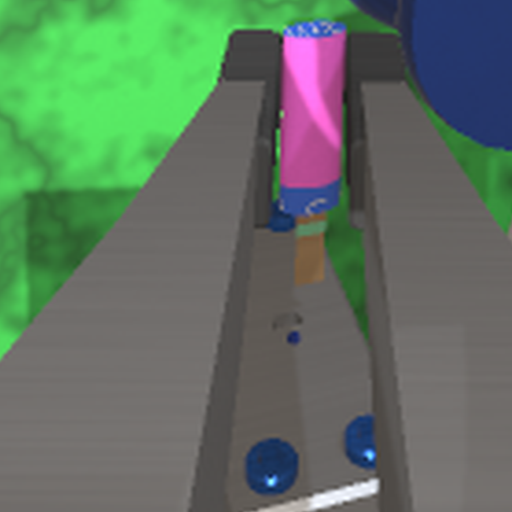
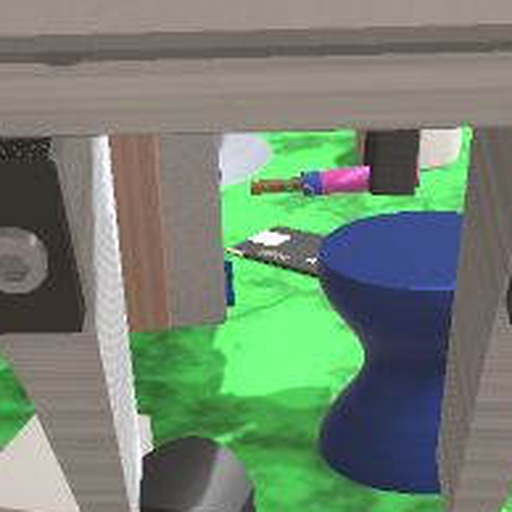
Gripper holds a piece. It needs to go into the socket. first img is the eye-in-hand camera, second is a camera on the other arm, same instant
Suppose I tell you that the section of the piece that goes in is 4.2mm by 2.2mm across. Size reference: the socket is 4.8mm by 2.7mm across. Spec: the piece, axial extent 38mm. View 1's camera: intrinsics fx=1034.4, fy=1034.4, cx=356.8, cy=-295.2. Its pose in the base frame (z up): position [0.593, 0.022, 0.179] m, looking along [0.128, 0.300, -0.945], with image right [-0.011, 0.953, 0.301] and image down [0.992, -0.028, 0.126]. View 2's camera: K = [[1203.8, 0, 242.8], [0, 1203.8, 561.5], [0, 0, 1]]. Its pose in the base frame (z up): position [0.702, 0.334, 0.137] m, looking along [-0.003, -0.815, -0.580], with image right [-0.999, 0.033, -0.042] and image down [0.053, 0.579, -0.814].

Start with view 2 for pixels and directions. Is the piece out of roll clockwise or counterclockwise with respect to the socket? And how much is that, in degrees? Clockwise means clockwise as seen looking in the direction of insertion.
Unclear from this view: probably between 6° clockwise and 27° counterclockwise. A closer look or another angle would help.
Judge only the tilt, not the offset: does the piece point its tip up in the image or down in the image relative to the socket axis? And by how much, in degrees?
Down, 2°
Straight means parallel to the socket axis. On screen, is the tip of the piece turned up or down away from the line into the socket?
down
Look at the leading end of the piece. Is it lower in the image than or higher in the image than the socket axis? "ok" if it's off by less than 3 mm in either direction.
ok
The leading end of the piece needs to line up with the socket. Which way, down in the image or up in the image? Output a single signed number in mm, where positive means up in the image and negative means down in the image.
-0.6
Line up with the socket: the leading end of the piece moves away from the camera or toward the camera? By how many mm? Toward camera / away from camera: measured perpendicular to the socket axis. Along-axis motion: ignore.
Away, 2.9 mm
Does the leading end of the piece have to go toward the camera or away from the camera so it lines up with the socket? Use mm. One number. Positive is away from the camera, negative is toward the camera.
2.9
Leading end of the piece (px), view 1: [307, 278]
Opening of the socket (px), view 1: [287, 319]
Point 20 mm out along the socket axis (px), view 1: [287, 192]
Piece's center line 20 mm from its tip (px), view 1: [310, 151]
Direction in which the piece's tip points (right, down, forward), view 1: [-0.03, 0.99, 0.16]
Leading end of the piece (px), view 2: [250, 188]
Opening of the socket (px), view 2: [220, 192]
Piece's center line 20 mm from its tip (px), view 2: [337, 181]
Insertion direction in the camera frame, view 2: [-1.00, 0.05, 0.00]
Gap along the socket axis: 7.0 mm
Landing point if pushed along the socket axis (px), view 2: [220, 190]
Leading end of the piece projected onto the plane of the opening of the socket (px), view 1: [306, 322]
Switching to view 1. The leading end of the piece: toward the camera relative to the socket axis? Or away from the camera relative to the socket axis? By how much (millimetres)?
Toward, 0.8 mm
